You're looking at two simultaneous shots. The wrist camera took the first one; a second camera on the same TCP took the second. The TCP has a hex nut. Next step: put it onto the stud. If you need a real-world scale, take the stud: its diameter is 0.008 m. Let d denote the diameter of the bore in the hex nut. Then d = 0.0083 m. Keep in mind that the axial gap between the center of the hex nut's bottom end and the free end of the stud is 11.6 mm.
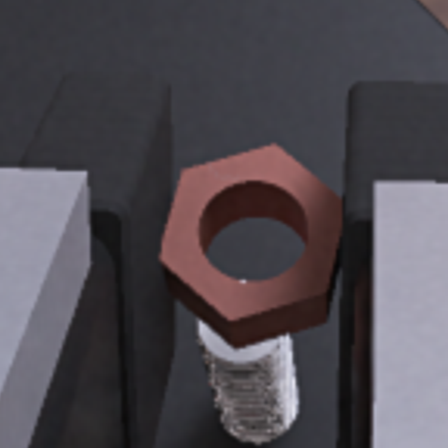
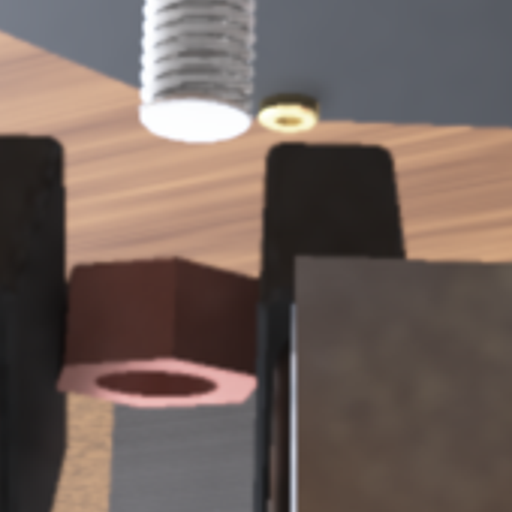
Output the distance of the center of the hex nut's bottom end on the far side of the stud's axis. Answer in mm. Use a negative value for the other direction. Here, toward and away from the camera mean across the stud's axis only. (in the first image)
0.2
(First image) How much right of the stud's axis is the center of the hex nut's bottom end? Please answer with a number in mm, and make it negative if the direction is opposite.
2.1
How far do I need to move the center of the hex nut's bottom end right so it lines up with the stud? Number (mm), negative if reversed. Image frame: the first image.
-2.1
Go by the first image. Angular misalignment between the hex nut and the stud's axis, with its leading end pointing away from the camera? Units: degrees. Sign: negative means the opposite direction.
-1
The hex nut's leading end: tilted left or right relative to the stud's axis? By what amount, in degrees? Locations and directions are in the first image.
Left, 1 degree
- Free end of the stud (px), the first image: (240, 321)
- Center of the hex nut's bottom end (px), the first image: (257, 265)
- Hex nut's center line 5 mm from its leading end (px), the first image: (254, 240)
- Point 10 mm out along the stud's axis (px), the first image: (232, 279)
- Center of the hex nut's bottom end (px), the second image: (161, 284)
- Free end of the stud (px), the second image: (196, 121)
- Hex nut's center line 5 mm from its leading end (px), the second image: (158, 357)
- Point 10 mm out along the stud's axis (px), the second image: (192, 259)
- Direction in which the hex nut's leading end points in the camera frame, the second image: [0.02, -0.92, 0.39]
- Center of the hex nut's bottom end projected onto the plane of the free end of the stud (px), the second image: (168, 124)
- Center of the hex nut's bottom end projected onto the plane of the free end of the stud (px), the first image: (265, 315)
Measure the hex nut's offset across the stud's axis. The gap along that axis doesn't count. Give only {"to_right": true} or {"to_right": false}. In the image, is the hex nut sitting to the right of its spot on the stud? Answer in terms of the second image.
{"to_right": false}
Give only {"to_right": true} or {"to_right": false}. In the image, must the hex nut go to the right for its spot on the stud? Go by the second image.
{"to_right": true}
